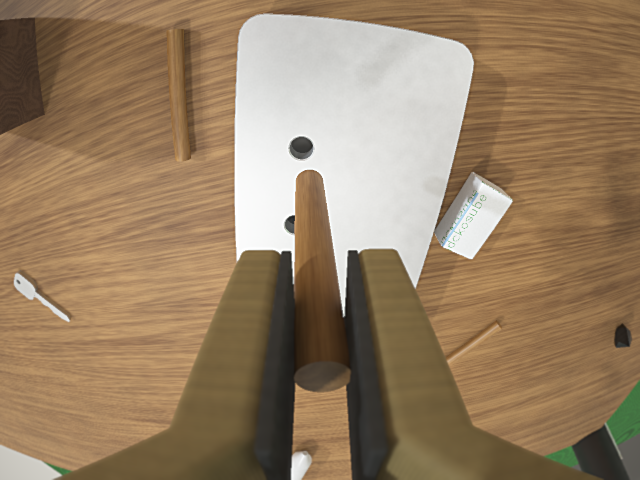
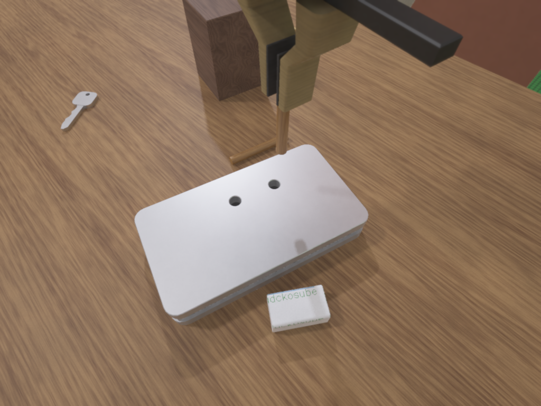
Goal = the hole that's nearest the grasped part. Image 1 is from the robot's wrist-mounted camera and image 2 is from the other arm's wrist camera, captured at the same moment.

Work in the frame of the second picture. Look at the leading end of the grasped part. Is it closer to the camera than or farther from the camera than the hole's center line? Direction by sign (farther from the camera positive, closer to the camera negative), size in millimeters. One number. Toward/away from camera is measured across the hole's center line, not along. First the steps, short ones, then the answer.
The second picture: tip at [281, 150], hole at [274, 184]
The first picture: tip at [309, 182], hole at [301, 148]
Let g be the gap along the axis, d the offset away from the second picture's camera, and s the offset to the right in the second picture
s ≈ 3.9 mm
In the second picture it looks 20.0 mm out along the axis: 0.6 g + 0.8 d - 0.01 s = 20.0
In the first picture it looks 3.0 mm across the axis (right is positive): -0.9 d + 0.44 s = 3.0
Solving: g = 35.3 mm, d = -1.4 mm
Answer: -1.4

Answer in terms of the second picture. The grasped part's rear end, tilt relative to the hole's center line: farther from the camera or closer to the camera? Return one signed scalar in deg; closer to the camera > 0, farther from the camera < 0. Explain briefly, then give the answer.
If it were straight, the grasped part would be seen about 43° from end-on
It's seen about 40° from end-on
Its rear end leans 43 - 40 = 3° closer to the camera, so its tip points farther from the camera
Answer: 3

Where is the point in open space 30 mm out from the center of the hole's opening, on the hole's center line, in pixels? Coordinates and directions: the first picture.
[296, 182]

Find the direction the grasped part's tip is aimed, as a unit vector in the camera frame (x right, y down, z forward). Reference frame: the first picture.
[-0.05, -0.56, 0.83]

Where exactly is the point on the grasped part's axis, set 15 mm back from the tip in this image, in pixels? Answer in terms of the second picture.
[282, 133]

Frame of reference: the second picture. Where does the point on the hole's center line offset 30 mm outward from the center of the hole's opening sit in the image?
[274, 154]

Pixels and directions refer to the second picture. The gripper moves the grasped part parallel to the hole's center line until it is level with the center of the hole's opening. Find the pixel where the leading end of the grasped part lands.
[279, 186]

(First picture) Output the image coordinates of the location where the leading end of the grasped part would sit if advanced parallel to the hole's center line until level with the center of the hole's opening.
[311, 141]
